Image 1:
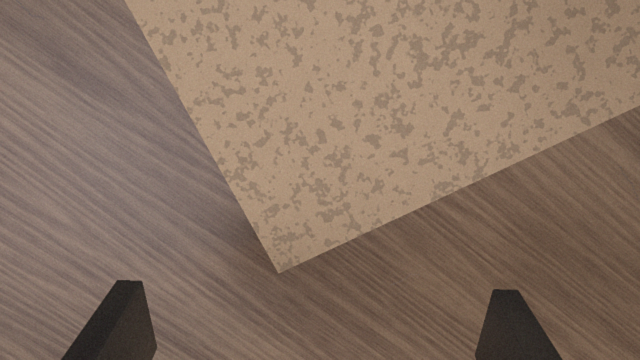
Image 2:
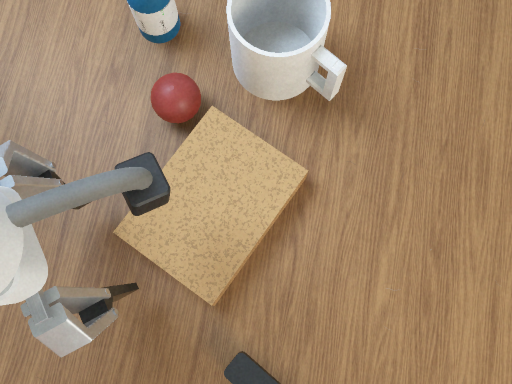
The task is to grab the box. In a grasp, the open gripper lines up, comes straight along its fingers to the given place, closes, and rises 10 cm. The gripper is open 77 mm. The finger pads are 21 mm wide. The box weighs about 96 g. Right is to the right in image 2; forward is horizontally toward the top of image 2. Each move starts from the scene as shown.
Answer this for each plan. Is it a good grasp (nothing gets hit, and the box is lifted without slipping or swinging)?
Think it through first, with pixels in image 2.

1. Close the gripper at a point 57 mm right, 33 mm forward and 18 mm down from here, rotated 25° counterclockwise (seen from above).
Open fingertips: (146, 182) and (215, 237)
Their height above the table: 18 mm
Way in: a finger hits the box at (204, 248).
Answer: No

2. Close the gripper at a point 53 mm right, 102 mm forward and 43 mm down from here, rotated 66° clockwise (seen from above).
Open fingertips: (156, 172) and (210, 112)
Their height above the table: -8 mm
Way in: a finger hits the ball at (186, 77).
Answer: No
